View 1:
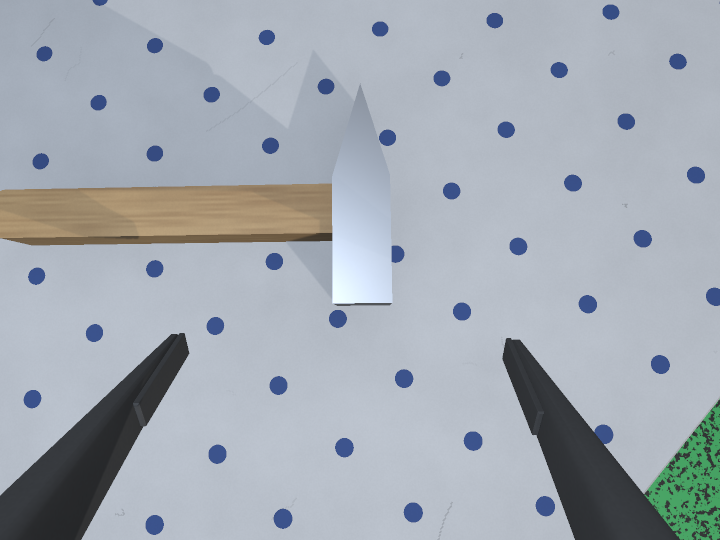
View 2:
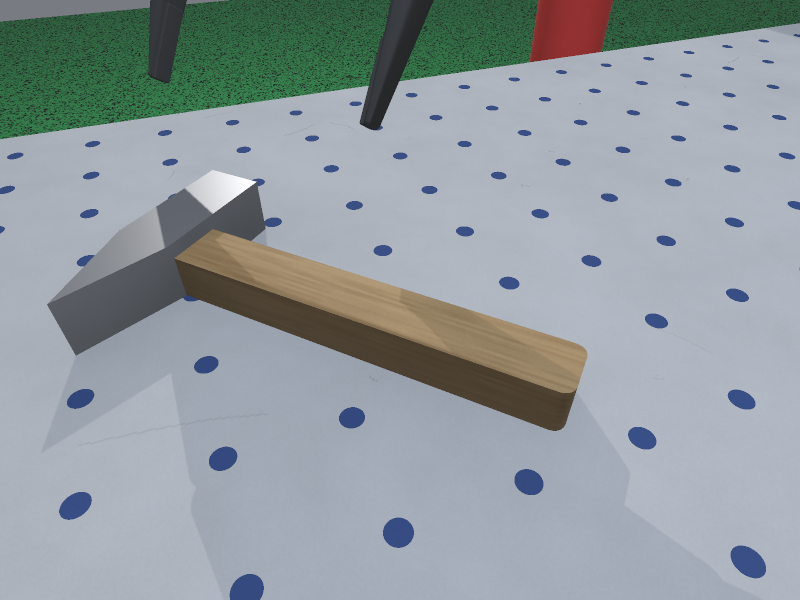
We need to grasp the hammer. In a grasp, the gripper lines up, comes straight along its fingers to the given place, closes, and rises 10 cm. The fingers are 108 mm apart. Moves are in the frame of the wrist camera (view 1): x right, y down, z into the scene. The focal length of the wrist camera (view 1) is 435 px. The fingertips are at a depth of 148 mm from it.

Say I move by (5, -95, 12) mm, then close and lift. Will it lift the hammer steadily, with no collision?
No

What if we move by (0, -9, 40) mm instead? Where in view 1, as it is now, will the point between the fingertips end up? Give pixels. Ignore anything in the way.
(347, 307)
